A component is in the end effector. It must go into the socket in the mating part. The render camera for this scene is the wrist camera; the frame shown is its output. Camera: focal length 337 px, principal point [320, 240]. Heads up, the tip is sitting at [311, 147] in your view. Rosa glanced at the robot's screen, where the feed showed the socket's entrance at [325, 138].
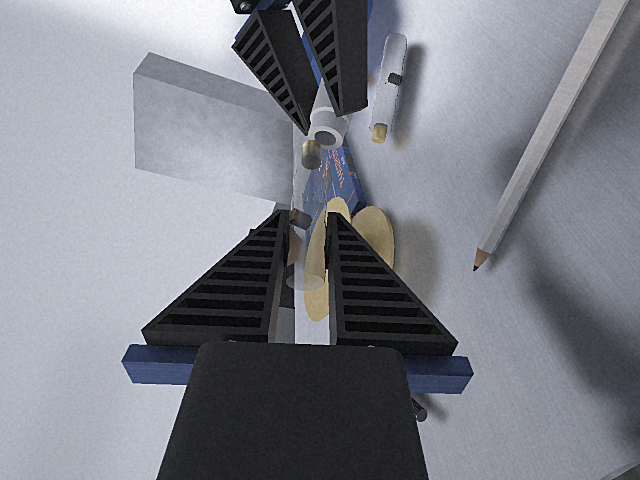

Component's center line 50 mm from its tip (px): [308, 226]
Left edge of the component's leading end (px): [303, 145]
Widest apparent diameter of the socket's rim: 22 px
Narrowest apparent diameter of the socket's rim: 14 px
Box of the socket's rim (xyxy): [314, 130, 336, 145]
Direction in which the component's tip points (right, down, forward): [0.02, -0.83, 0.56]
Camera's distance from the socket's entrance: 17.2 cm
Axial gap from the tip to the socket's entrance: 1.7 mm
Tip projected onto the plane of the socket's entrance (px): [312, 144]
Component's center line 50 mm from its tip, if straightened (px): [286, 236]
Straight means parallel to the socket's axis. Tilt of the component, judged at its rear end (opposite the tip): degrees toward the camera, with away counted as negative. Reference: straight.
14°
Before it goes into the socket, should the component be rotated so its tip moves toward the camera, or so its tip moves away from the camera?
It should be rotated so its tip moves toward the camera.
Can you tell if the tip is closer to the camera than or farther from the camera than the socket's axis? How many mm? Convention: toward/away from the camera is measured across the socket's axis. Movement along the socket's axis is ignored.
Farther, 7.7 mm
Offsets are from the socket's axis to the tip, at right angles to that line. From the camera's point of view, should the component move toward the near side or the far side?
Toward the near side.
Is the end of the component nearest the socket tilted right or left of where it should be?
left
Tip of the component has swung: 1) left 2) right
1
